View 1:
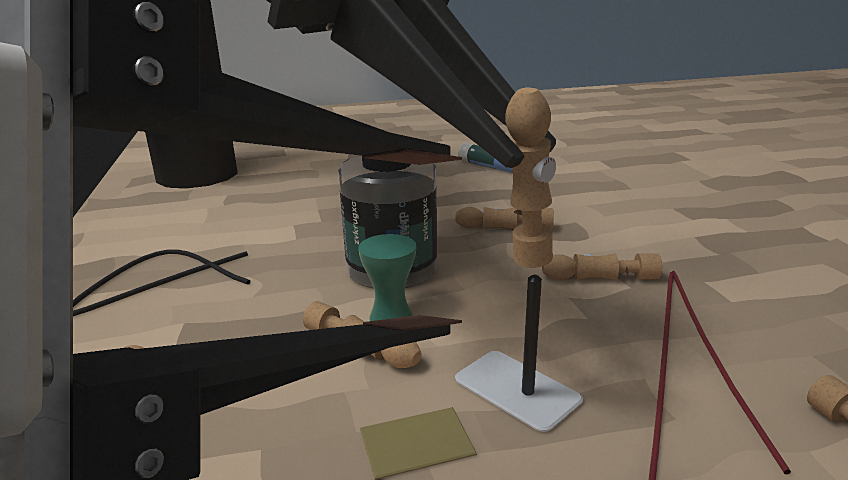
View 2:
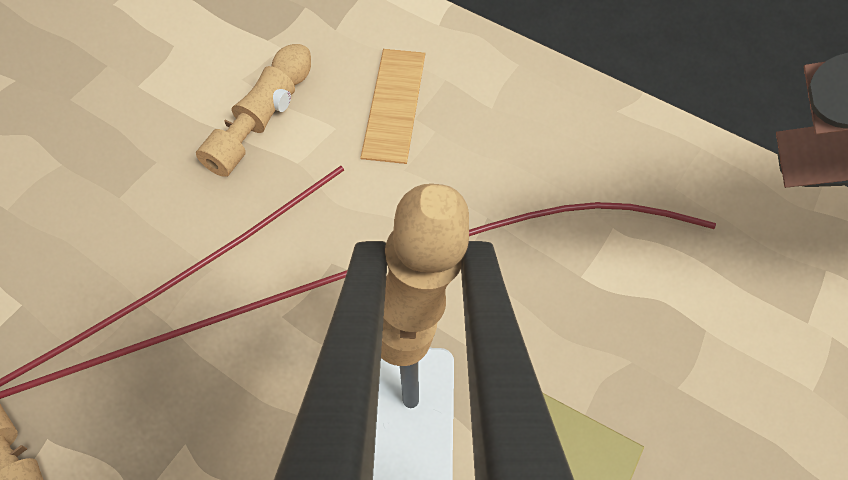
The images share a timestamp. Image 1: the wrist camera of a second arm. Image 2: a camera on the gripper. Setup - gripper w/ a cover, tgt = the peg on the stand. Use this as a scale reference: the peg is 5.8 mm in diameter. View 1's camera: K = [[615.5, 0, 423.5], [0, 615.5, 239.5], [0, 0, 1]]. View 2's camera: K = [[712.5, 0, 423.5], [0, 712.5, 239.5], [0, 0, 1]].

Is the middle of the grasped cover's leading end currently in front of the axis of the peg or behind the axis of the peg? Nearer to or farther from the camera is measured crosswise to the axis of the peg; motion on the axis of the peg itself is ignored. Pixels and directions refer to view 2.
in front
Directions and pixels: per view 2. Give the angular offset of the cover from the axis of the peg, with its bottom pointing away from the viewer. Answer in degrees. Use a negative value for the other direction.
+1
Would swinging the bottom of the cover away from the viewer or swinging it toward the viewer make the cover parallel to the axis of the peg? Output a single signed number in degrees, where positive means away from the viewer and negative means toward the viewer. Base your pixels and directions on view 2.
-1
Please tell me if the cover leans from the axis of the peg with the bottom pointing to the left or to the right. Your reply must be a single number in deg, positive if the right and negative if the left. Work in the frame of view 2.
-7
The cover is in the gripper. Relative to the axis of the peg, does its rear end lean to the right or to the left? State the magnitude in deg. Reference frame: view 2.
right, 7°
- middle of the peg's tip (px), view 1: (535, 276)
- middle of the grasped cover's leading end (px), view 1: (533, 257)
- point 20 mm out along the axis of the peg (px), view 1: (537, 233)
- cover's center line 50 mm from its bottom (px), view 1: (529, 146)
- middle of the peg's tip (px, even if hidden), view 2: (407, 338)
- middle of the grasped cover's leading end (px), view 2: (401, 337)
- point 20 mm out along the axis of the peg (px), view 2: (405, 310)
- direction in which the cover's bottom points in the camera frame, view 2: [-0.12, 0.47, 0.88]
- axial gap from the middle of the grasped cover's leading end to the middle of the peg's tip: 7.3 mm
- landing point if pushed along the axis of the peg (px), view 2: (401, 347)
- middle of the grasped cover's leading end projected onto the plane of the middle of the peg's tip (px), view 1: (532, 273)
